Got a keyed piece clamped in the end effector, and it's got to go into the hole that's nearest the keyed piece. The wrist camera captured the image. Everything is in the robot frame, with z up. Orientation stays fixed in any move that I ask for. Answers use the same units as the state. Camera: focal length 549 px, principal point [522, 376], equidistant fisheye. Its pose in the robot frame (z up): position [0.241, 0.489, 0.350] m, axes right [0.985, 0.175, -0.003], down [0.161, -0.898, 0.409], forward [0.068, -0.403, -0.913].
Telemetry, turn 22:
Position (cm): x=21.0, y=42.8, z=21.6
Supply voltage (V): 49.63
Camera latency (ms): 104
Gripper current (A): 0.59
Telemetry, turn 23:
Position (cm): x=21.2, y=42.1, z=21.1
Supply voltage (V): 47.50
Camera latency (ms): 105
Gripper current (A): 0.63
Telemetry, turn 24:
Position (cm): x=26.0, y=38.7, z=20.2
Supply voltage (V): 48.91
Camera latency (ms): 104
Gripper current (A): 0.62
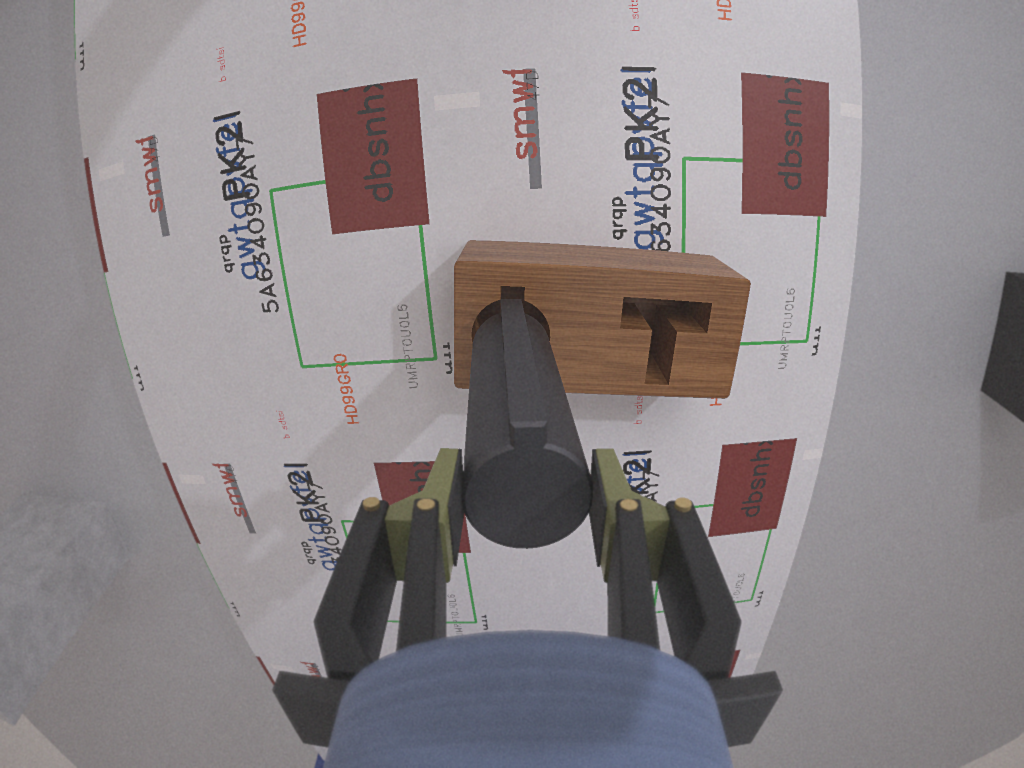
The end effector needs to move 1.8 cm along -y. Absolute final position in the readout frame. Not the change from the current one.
x=26.0, y=36.9, z=20.2
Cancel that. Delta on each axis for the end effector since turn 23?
x=4.8, y=-3.4, z=-0.9
